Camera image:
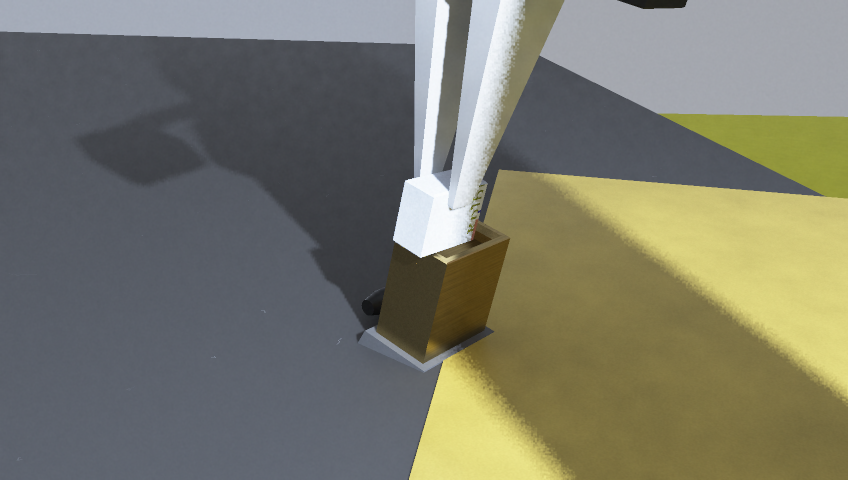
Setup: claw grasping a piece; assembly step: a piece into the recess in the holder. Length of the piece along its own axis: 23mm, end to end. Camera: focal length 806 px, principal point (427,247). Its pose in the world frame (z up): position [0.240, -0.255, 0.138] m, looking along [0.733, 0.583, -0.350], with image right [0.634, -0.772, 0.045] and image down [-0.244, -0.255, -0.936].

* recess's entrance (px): (455,235)
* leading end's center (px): (433,241)
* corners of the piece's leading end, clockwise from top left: (395,242), (445,226), (470,241), (420,258)
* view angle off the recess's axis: 64°
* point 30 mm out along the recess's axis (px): (474,157)
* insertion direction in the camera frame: [-0.20, 0.87, 0.46]
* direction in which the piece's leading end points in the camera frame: [-0.20, 0.87, 0.46]
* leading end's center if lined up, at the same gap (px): (455,234)
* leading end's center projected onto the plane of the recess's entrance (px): (433,241)
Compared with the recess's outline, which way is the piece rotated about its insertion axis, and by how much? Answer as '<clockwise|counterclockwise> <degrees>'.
clockwise 3
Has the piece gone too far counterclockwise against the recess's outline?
No
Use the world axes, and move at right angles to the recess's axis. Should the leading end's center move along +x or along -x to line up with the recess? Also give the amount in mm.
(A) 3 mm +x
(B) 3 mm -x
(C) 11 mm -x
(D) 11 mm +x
D
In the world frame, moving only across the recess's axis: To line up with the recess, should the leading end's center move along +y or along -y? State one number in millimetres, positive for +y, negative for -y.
-1
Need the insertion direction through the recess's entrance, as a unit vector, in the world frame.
[0.00, 0.20, -0.98]
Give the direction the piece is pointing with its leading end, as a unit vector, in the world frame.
[0.00, 0.20, -0.98]
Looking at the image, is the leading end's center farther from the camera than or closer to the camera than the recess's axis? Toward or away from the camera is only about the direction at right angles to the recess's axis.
closer
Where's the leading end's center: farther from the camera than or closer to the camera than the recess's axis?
closer
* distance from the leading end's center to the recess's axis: 11 mm
